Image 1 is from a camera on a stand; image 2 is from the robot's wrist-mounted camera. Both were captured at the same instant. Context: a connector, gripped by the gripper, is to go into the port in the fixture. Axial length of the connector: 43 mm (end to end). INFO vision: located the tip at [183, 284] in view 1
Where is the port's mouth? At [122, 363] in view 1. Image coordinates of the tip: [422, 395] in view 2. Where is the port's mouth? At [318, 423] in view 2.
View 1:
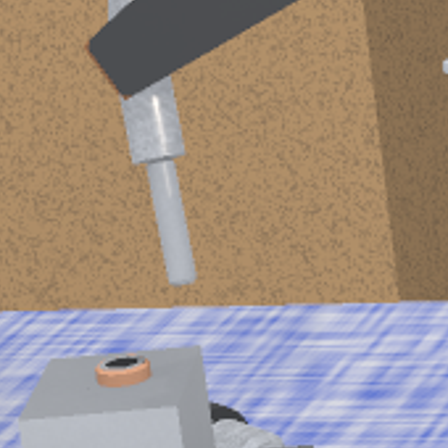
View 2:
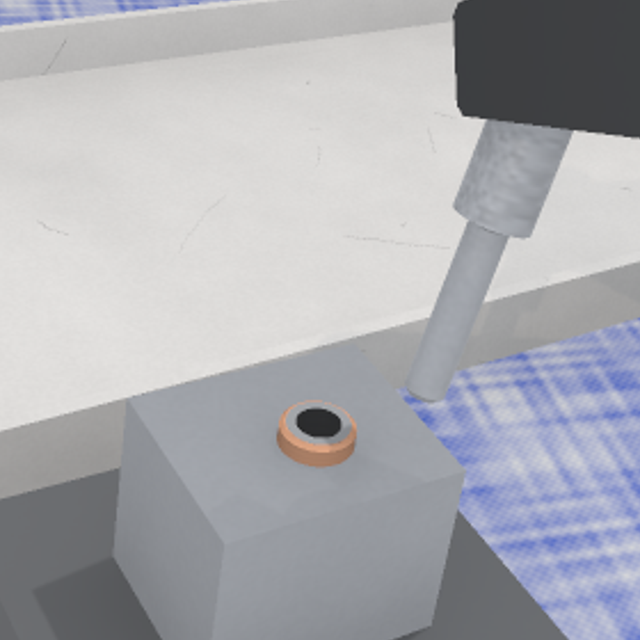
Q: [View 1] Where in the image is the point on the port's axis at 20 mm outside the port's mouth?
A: [101, 227]
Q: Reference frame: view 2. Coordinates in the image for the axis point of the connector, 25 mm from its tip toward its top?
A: [520, 148]
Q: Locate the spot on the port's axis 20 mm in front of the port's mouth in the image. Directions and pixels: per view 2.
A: [346, 252]
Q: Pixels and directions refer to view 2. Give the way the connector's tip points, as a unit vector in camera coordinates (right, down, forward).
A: [-0.35, 0.91, 0.22]
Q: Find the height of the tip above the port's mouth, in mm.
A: 9.4 mm
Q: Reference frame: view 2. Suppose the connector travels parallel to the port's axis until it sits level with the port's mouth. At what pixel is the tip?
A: [406, 473]
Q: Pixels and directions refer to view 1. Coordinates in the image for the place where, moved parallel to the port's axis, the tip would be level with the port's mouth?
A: [192, 347]
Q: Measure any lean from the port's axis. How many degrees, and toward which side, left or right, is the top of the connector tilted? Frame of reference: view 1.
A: 2.5 degrees, left
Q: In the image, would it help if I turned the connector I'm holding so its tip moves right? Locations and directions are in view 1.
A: No
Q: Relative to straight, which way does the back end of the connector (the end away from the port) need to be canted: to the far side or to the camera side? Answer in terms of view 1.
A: Camera side
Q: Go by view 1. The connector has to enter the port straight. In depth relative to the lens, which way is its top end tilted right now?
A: Away from the lens
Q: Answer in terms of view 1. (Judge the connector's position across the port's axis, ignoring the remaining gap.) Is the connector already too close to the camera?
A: No
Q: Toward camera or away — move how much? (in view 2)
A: 5.0 mm away from the camera.
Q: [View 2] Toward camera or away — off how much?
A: 5.0 mm toward the camera.
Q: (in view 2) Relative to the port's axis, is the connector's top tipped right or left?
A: Right
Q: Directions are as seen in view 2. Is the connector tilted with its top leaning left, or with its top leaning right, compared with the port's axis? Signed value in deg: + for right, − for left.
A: 10.3
